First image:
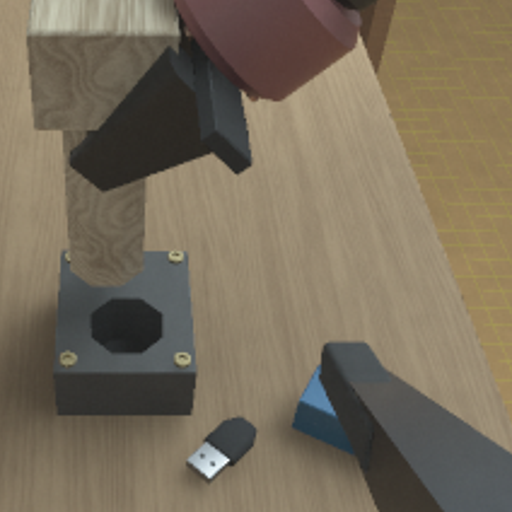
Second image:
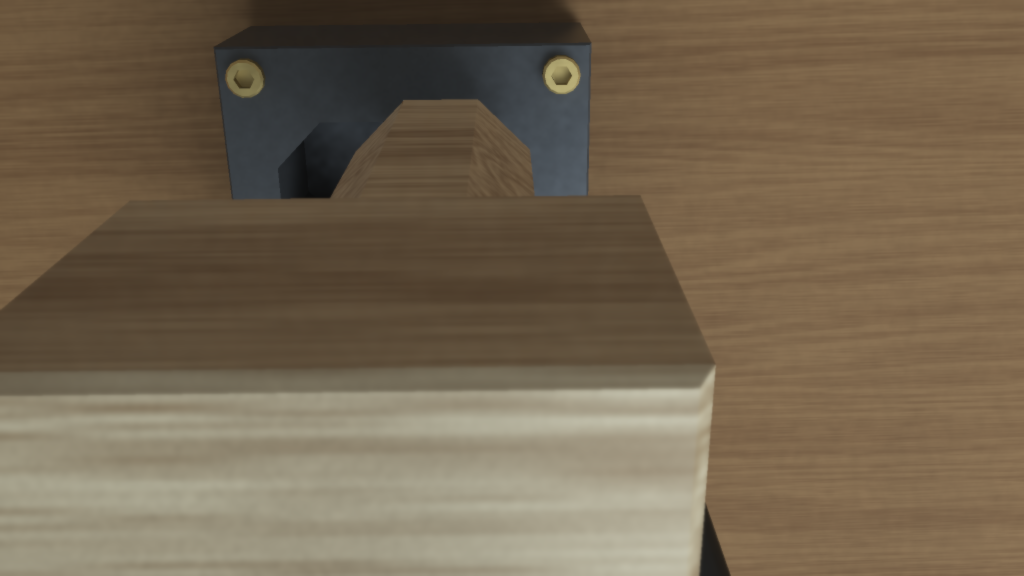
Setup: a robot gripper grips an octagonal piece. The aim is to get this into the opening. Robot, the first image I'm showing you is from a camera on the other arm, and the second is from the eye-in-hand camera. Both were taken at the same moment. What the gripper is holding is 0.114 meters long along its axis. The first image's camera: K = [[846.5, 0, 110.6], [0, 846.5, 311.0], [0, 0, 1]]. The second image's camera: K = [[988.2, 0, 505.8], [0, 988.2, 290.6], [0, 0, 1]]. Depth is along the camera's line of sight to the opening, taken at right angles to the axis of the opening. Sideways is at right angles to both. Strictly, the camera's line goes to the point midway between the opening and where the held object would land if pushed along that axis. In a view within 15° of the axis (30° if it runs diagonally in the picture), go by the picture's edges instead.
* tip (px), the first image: (106, 259)
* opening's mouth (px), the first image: (126, 325)
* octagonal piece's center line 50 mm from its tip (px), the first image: (105, 161)
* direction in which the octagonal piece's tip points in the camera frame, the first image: [0.00, 0.67, 0.74]
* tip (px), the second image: (444, 185)
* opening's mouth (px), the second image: (358, 198)
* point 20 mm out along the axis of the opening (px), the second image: (342, 232)
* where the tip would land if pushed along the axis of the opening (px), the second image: (449, 156)
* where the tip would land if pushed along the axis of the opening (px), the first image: (107, 293)
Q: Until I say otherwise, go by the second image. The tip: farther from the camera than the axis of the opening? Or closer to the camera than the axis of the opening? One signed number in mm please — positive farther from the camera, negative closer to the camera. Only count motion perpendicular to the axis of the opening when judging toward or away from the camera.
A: -14
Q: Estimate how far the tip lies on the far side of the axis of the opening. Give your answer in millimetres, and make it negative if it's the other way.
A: -14
